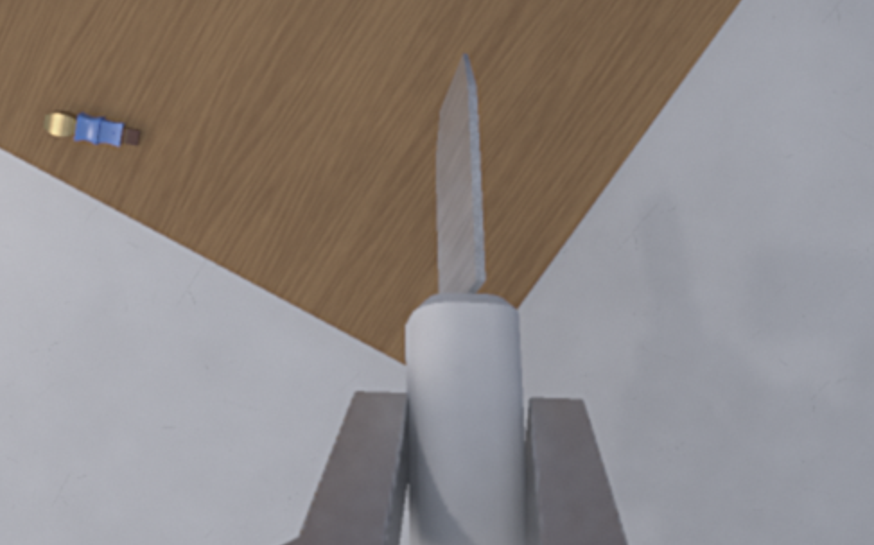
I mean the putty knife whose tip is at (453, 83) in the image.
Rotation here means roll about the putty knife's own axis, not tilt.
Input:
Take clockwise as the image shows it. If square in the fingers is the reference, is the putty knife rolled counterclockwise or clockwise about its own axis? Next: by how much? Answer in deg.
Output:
clockwise, 13°

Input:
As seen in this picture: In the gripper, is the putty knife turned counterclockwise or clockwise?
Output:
clockwise
